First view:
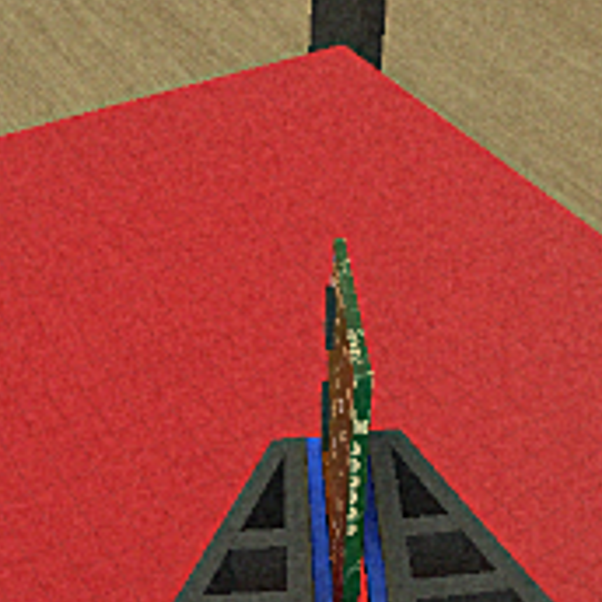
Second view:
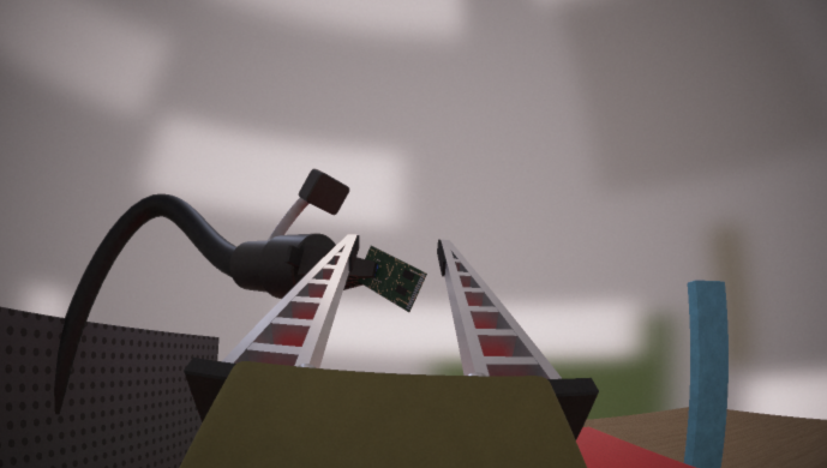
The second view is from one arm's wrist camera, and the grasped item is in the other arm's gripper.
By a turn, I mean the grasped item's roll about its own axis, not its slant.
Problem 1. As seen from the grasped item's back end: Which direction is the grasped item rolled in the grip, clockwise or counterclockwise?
clockwise

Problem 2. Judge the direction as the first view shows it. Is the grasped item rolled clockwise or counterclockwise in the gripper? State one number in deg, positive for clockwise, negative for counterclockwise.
7

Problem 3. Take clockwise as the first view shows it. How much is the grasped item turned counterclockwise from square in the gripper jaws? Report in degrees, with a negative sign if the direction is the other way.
-7

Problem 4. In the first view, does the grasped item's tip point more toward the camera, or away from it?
away

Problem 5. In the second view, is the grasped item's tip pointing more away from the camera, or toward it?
toward
